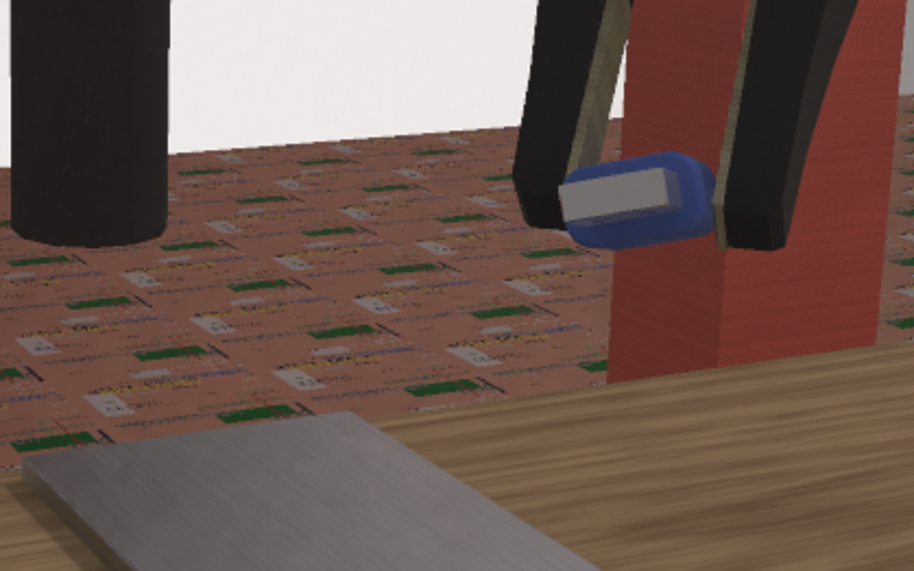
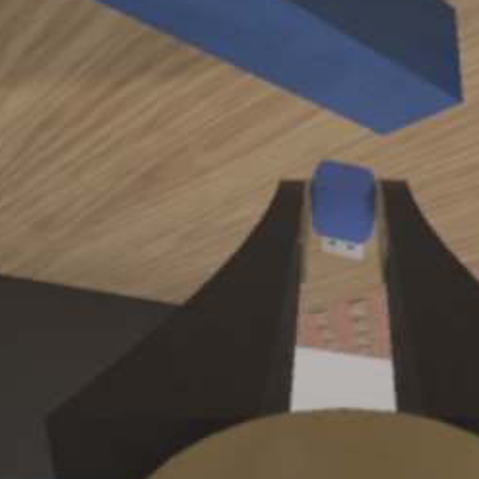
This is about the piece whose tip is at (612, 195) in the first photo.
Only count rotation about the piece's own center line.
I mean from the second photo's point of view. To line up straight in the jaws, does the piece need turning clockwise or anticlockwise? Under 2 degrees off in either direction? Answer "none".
anticlockwise
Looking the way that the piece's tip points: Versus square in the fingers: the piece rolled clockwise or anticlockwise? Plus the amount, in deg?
clockwise, 15 degrees
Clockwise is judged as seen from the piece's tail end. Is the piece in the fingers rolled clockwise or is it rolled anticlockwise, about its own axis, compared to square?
clockwise
